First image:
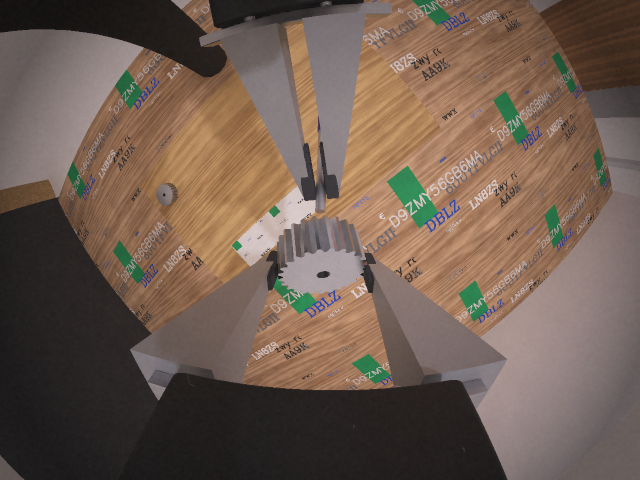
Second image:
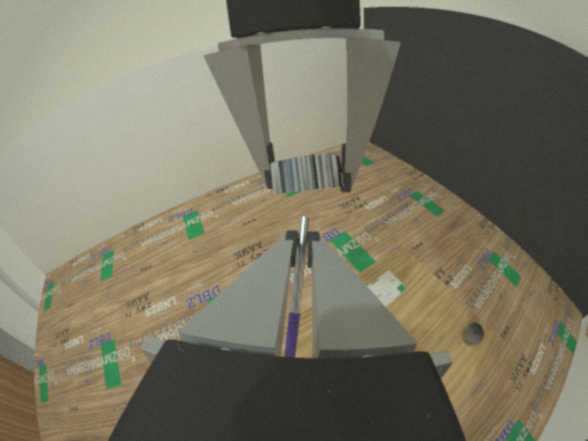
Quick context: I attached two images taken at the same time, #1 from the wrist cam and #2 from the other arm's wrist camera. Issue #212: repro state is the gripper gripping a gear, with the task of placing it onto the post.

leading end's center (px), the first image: (318, 243)
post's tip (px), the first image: (320, 211)
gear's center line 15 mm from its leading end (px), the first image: (321, 265)
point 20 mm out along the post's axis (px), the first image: (319, 243)
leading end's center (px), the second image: (308, 190)
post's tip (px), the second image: (304, 217)
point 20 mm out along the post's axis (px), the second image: (307, 189)
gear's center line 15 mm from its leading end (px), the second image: (305, 169)
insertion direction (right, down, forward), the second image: [-0.11, 0.97, -0.20]
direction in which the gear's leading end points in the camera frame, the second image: [0.12, 0.99, 0.12]
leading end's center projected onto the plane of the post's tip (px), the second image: (305, 218)
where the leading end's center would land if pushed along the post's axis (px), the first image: (319, 212)
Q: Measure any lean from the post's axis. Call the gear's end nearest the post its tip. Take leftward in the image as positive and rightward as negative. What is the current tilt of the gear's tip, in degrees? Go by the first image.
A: 9°
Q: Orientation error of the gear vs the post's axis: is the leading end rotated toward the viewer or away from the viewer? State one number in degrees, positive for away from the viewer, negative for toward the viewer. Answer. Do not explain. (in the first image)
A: 21
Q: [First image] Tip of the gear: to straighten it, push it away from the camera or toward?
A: Toward
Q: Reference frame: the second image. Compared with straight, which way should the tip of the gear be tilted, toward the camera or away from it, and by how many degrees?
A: Toward the camera, 19°
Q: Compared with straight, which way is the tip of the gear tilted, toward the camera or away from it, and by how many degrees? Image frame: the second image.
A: Away from the camera, 19°
